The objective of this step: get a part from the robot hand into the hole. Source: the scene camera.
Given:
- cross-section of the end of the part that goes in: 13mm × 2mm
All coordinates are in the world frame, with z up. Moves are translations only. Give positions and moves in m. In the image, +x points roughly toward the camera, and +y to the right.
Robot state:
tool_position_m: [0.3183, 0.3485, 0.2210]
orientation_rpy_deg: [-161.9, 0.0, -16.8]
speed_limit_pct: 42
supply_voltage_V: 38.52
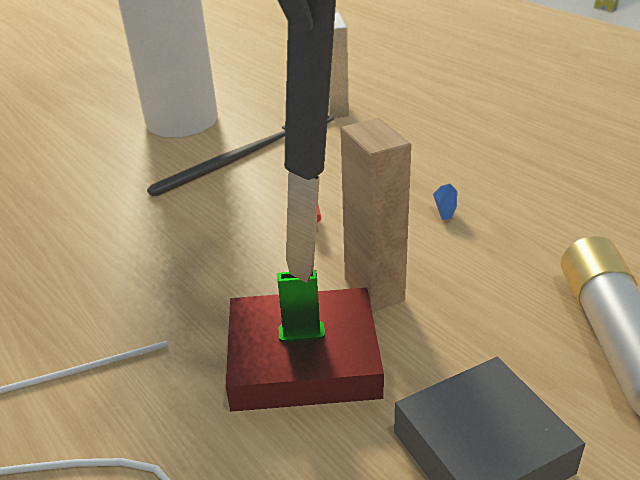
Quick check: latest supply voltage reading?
38.52 V
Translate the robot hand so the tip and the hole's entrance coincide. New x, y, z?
[0.3043, 0.3477, 0.2110]
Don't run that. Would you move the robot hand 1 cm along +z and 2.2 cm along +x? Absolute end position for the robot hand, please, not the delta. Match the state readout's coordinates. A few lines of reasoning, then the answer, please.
Now at [0.3183, 0.3485, 0.2210]
Move by [0.0220, 0.0000, 0.0100]
x: 0.3183 + 0.0220 = 0.3403
y: 0.3485 + 0.0000 = 0.3485
z: 0.2210 + 0.0100 = 0.2310
=> [0.3403, 0.3485, 0.2310]
